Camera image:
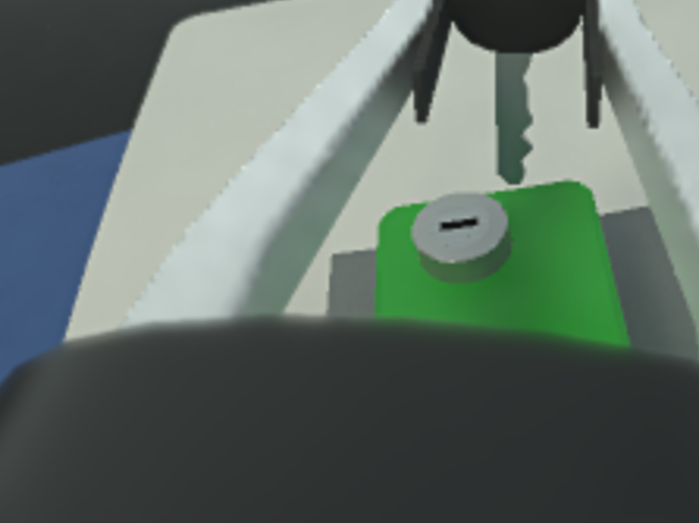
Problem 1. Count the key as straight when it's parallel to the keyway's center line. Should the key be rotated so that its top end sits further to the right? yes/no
no

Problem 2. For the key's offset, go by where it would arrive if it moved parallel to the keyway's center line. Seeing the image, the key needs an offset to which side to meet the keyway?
The left

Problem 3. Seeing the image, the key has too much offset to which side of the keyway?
The right

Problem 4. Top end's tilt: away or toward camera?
away

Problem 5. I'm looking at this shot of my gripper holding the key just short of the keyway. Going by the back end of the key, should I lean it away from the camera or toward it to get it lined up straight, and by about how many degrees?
Toward the camera, 4°

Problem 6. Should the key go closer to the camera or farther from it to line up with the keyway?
Closer

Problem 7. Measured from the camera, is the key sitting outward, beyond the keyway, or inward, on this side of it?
Outward
